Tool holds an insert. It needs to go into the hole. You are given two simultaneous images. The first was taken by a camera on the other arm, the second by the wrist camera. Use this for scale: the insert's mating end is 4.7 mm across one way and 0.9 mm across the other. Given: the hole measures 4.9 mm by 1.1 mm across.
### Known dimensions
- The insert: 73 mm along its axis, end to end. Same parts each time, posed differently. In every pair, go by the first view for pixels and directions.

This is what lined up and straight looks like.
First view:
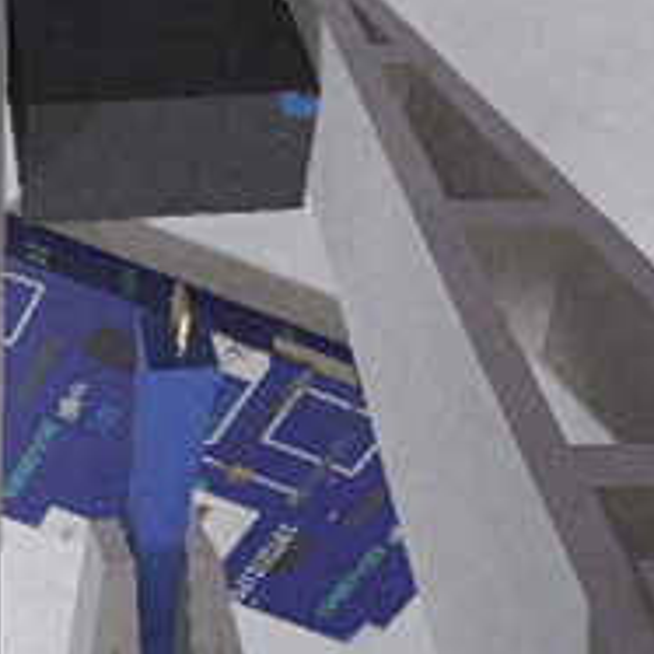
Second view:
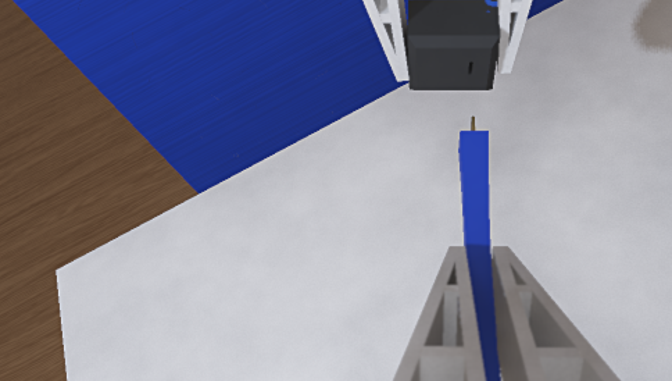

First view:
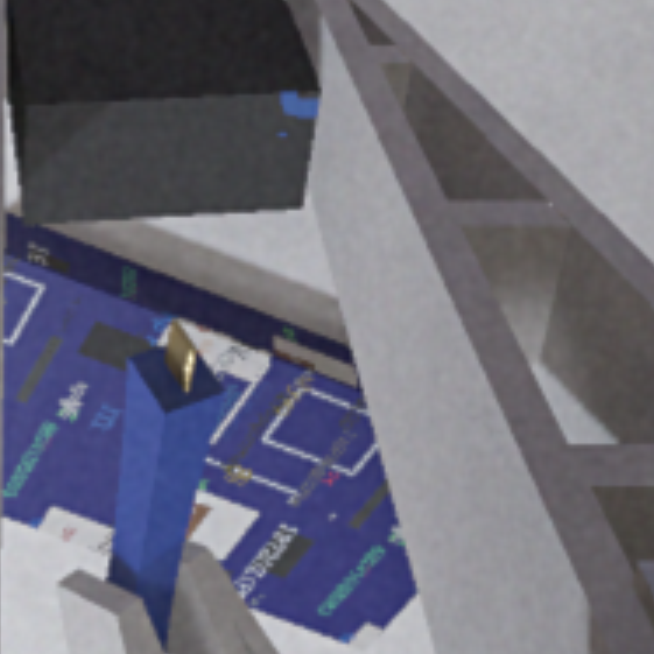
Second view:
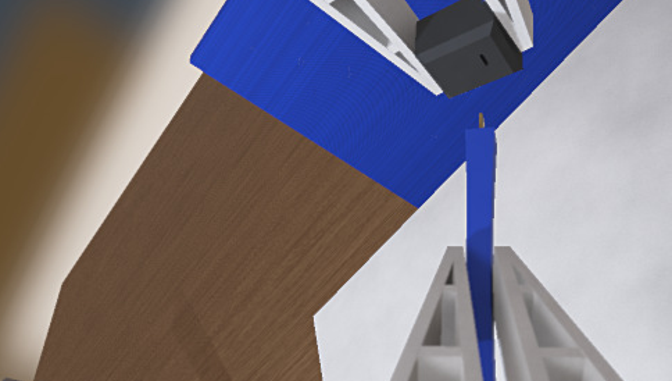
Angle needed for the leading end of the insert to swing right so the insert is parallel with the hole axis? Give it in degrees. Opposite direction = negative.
-2
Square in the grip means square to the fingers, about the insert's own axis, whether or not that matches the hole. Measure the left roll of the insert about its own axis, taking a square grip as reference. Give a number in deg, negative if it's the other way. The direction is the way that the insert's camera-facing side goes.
+12
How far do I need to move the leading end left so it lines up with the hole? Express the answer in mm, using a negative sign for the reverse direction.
+0.6
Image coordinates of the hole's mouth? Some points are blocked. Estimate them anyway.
(198, 161)
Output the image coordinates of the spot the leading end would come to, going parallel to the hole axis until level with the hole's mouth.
(203, 175)

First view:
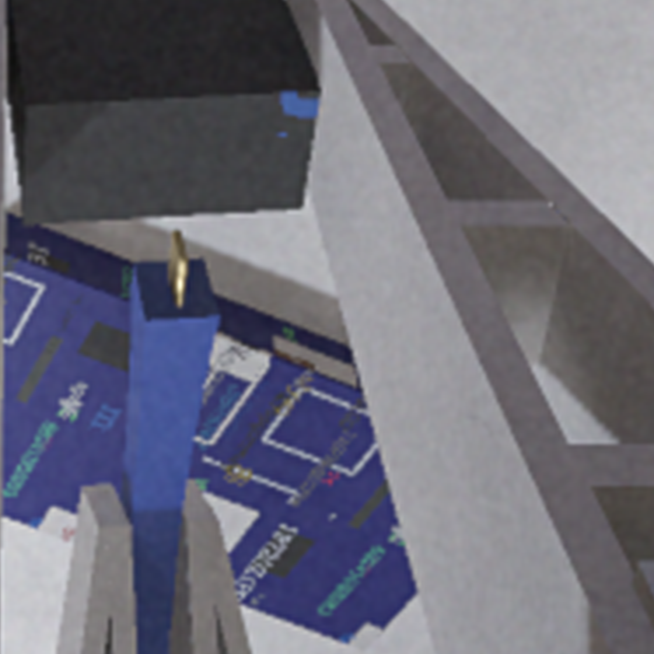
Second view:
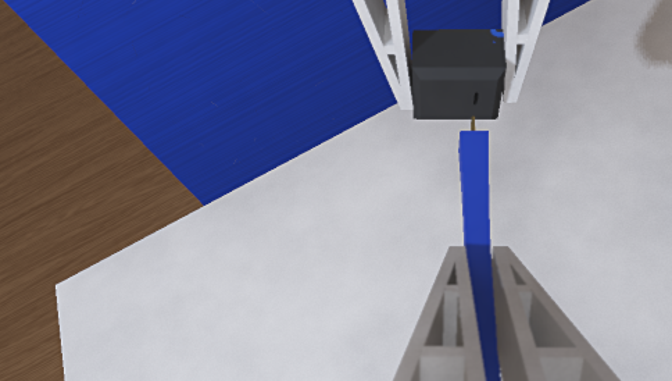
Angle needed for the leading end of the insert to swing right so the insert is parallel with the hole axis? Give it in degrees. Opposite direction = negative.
0
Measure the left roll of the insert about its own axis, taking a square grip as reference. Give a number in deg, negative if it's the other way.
0
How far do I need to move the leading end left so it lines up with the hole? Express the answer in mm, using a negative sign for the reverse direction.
-0.9
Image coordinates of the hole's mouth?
(198, 161)
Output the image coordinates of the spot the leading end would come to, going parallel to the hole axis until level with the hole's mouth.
(188, 173)

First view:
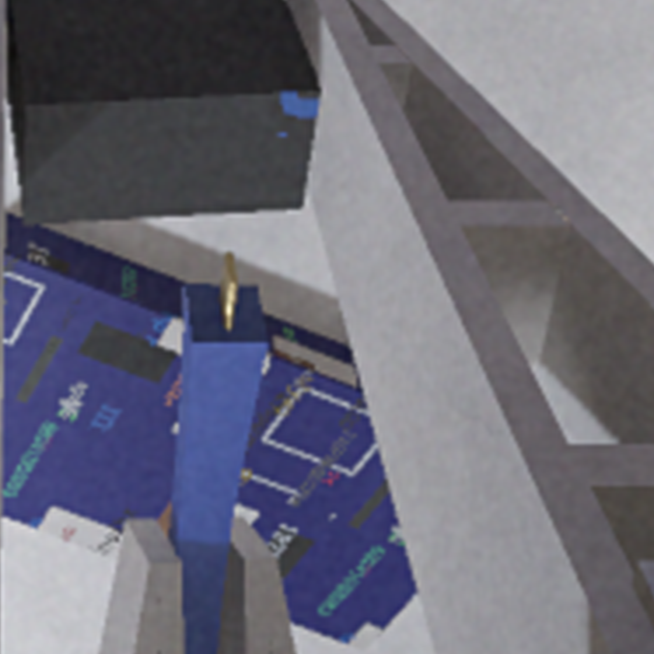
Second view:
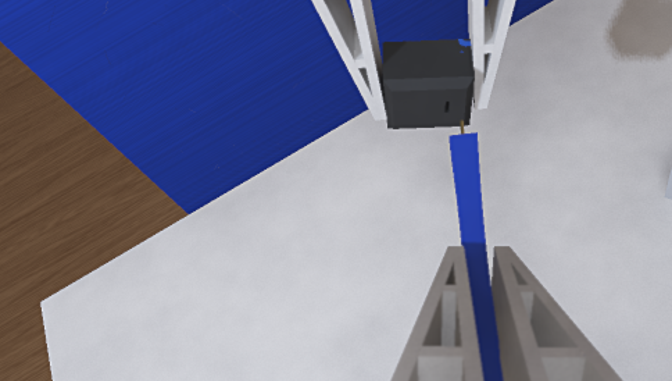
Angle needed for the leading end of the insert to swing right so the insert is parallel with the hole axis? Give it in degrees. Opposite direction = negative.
+1
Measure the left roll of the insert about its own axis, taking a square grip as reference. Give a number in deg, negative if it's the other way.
+6
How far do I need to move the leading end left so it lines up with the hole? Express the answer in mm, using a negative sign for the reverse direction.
+4.4
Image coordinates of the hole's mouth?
(198, 161)
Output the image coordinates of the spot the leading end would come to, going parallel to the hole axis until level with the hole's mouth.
(242, 190)
